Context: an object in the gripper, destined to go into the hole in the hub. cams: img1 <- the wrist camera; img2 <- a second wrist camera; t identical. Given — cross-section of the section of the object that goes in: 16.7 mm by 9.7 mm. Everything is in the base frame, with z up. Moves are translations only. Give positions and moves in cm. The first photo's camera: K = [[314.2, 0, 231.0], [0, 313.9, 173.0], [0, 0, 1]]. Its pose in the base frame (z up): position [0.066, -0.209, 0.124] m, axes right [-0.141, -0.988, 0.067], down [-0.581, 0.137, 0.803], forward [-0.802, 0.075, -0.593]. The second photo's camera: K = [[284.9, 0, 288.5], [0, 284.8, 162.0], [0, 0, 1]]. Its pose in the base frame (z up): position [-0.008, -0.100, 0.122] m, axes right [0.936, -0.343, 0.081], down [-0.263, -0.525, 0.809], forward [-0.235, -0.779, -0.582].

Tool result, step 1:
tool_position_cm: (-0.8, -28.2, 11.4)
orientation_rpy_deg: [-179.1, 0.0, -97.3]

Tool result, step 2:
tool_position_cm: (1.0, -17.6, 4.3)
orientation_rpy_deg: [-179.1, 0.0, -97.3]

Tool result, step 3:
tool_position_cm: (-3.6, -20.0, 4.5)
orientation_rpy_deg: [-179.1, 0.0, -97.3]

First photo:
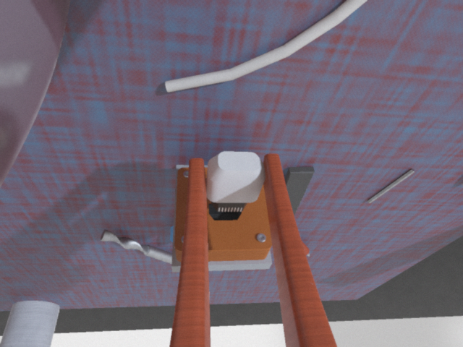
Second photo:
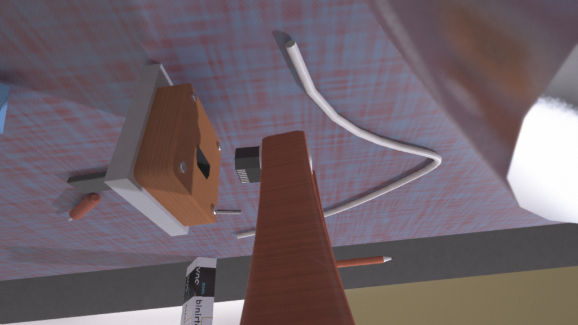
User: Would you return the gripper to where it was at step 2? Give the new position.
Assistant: (1.0, -17.6, 4.3)
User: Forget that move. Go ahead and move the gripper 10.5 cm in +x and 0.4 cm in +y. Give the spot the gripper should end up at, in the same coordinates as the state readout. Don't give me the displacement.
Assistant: (6.9, -19.6, 4.5)
